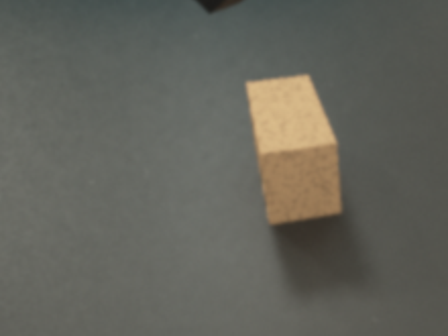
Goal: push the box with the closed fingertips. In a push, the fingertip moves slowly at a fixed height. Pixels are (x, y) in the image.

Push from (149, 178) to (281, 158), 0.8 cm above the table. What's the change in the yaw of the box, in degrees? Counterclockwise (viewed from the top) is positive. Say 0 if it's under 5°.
0
